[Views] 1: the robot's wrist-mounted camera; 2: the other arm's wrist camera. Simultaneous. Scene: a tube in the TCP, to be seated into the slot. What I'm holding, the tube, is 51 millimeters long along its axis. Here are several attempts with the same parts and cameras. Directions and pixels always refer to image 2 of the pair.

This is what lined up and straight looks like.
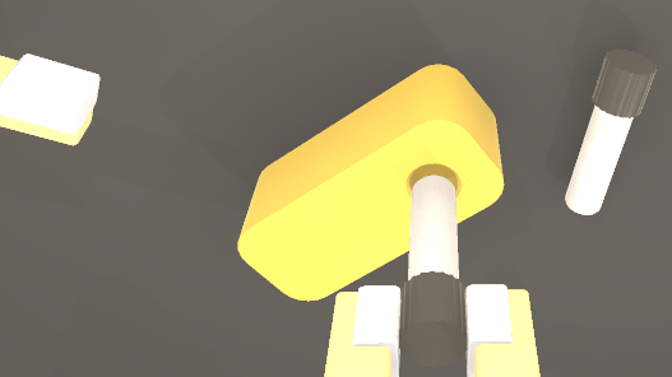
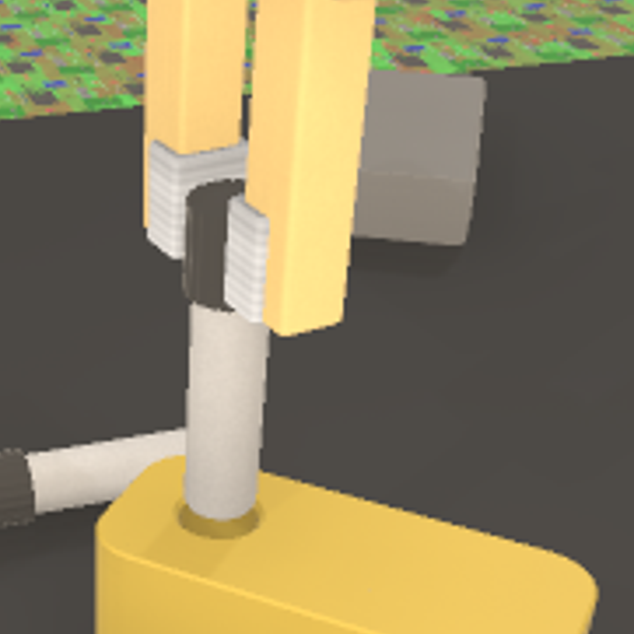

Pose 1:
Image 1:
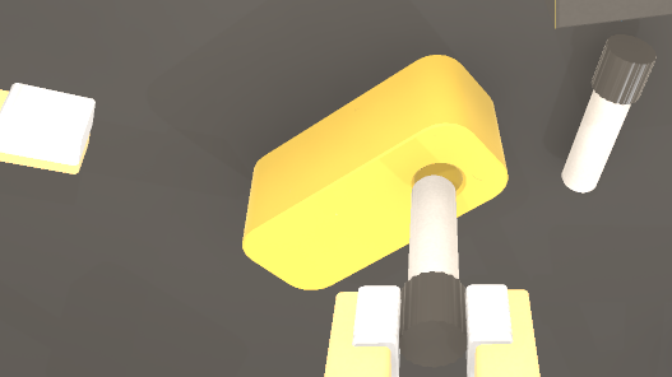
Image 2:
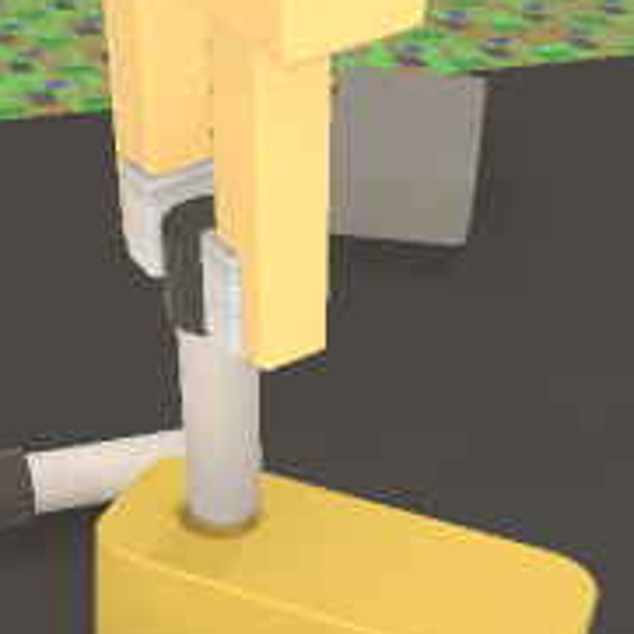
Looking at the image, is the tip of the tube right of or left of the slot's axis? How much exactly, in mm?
0.8 mm right
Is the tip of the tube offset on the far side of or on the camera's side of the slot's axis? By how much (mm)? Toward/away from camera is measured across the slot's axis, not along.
1.3 mm to the camera's side
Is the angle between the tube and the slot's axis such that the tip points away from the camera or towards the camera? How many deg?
7° away
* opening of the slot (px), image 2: (218, 512)
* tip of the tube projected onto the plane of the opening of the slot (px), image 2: (223, 517)
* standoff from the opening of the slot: 3.0 mm
